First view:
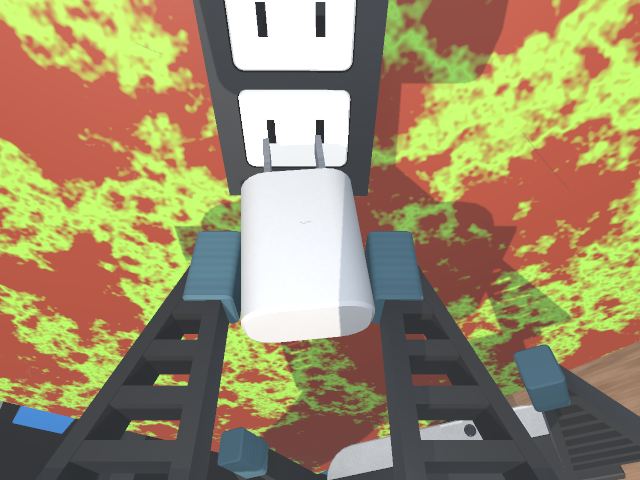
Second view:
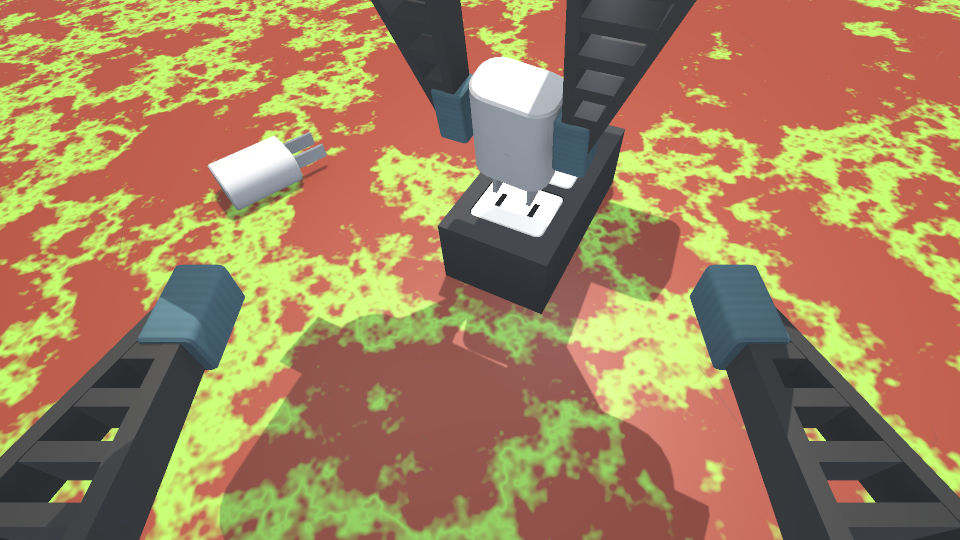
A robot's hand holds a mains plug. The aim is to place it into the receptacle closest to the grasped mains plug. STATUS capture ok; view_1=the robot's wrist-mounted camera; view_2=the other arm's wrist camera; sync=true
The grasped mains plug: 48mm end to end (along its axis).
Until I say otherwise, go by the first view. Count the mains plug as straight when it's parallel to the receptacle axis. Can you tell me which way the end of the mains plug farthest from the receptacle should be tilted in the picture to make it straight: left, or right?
Left
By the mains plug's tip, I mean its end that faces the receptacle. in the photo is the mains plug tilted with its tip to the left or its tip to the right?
left
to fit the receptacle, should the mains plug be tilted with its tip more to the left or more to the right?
right
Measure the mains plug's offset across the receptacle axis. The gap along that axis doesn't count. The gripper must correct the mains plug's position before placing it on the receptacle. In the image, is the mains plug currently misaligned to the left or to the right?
To the left
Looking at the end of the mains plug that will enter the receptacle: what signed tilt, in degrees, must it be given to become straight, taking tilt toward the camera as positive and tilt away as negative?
-12°
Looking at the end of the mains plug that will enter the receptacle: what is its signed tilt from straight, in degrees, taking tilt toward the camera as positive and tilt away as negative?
12°
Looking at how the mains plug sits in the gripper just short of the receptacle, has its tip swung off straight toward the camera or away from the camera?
Its tip has swung 12° toward the camera.
